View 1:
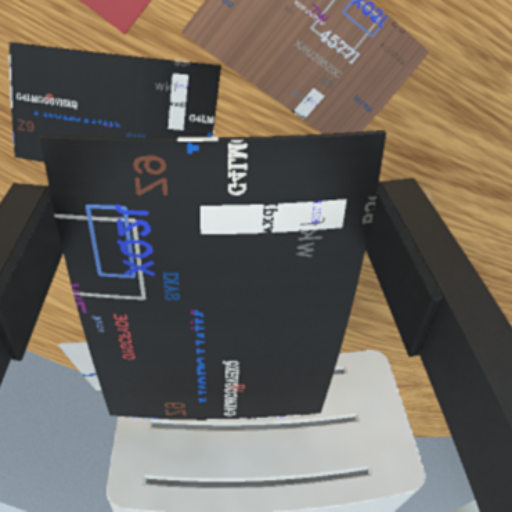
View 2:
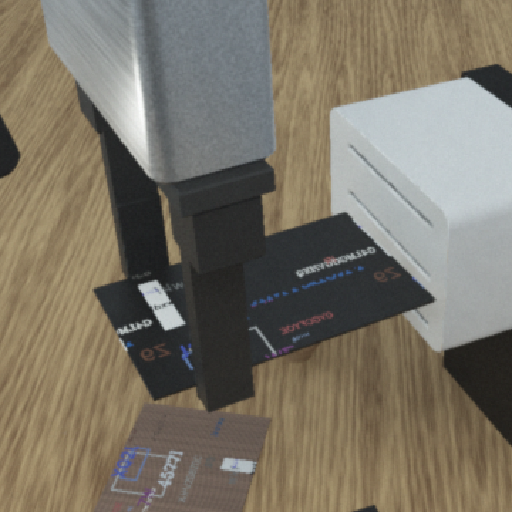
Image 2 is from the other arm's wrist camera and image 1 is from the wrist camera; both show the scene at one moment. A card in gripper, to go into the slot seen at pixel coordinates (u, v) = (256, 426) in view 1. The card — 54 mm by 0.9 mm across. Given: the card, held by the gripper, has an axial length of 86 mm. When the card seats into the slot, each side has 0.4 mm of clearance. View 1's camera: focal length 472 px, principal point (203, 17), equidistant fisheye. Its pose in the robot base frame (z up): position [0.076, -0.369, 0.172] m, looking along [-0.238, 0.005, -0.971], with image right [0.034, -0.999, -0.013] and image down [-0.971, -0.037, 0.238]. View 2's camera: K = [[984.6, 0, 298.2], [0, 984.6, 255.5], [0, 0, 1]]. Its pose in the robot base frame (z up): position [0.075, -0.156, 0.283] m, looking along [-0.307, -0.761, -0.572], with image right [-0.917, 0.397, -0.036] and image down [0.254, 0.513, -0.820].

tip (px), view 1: (215, 419)
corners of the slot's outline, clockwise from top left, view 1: (154, 421), (353, 415), (354, 420), (153, 426)
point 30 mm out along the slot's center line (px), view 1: (270, 369)
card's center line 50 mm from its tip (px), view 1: (214, 300)
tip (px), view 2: (388, 253)
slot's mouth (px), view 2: (386, 232)
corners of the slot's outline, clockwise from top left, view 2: (349, 191), (428, 274), (427, 278), (349, 195)
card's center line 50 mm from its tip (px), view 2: (239, 302)
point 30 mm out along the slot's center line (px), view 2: (299, 256)
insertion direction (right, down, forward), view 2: [0.92, -0.25, 0.31]
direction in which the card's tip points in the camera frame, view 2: [0.89, -0.28, 0.34]
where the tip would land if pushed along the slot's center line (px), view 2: (402, 249)
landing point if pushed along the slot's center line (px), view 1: (214, 427)
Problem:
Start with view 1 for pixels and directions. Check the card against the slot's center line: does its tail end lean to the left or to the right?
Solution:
left
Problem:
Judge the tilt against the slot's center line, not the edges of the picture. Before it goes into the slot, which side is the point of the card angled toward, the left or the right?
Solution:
It's angled toward the right.
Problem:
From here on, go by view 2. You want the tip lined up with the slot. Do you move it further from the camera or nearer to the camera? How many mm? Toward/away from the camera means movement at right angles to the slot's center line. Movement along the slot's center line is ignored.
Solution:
further, 8.7 mm
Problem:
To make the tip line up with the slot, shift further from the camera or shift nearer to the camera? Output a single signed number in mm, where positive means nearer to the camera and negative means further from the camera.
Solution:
-8.7
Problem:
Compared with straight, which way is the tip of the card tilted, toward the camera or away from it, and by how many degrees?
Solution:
Away from the camera, 2°
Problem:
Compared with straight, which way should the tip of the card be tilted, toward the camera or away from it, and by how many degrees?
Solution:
Toward the camera, 2°
